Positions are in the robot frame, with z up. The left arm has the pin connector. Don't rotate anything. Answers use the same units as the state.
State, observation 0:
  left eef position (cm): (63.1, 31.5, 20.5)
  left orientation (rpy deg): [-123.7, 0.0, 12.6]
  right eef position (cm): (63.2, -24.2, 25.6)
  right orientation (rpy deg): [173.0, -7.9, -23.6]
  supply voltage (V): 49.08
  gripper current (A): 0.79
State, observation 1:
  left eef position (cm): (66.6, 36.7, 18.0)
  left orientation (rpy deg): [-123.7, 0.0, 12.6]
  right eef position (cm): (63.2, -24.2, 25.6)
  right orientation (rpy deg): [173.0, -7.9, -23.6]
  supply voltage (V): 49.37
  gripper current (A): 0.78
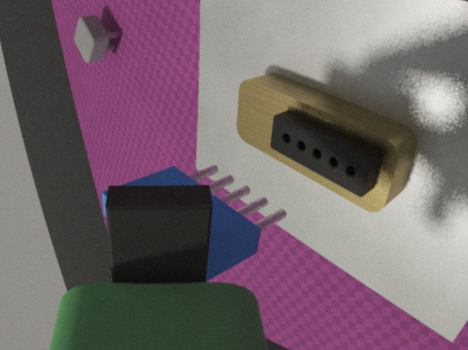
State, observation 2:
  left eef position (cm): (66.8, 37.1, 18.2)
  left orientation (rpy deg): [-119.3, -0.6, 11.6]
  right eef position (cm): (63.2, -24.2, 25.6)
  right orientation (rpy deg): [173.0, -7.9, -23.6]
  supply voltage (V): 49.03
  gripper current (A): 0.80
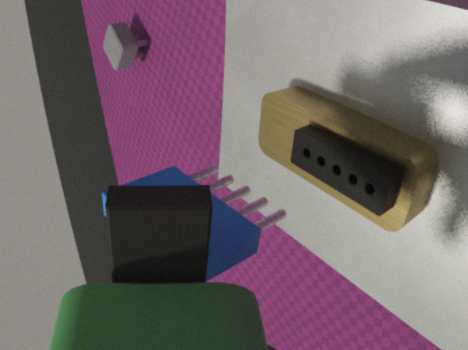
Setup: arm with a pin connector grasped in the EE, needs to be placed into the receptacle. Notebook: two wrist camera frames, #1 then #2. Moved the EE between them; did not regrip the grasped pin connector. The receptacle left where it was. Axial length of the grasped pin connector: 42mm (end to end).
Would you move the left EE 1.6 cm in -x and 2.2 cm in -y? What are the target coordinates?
(65.2, 34.9, 18.2)
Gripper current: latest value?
0.80 A
